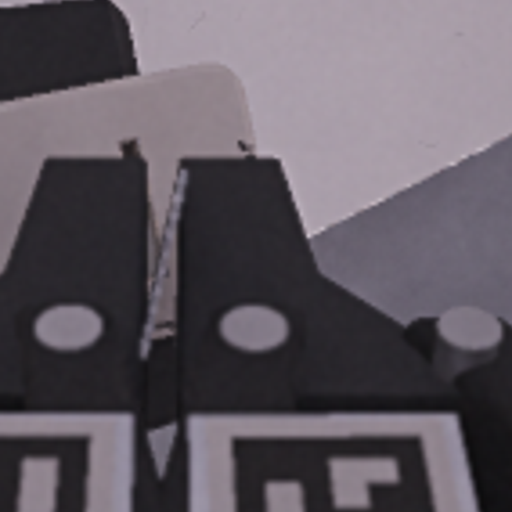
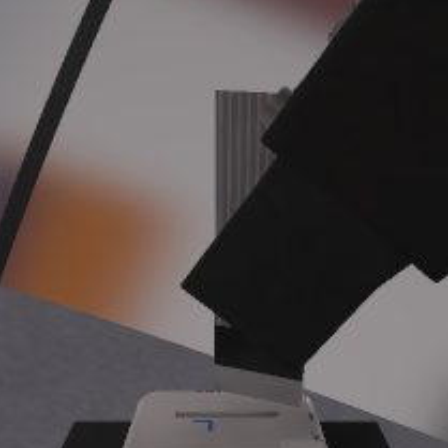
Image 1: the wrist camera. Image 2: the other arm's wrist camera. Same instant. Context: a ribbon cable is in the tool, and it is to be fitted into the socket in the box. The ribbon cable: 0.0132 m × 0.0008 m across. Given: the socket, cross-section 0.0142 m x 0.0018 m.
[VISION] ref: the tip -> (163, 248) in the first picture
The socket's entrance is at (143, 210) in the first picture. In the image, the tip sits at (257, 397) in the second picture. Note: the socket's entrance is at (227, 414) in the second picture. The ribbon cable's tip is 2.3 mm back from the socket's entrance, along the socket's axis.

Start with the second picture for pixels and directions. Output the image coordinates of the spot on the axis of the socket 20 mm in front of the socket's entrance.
(227, 273)
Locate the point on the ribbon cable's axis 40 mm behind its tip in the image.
(264, 110)
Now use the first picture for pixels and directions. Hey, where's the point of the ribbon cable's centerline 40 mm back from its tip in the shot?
(163, 262)
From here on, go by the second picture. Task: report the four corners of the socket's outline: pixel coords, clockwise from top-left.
(177, 412), (277, 412), (278, 416), (177, 416)
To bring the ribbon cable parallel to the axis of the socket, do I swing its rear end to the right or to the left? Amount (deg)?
left, 1 degree
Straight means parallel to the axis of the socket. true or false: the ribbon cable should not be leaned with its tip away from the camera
true
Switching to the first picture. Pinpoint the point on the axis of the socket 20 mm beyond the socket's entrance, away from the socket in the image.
(176, 199)
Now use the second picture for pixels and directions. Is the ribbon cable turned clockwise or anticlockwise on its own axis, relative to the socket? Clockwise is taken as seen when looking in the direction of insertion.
clockwise
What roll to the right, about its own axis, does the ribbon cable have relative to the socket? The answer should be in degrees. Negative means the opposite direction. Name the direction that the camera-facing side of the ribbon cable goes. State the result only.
-25
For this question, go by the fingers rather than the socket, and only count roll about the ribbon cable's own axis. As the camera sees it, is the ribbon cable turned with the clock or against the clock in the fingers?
with
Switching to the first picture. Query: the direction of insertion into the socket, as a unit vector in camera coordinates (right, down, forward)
[-0.19, 0.01, 0.98]
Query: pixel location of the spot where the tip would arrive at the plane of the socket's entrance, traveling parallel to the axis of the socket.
(159, 248)
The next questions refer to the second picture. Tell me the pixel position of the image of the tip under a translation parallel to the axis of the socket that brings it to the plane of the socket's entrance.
(257, 412)
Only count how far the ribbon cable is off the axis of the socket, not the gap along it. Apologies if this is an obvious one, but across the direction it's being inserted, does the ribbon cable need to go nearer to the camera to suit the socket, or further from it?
nearer
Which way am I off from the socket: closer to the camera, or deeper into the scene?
Deeper into the scene.
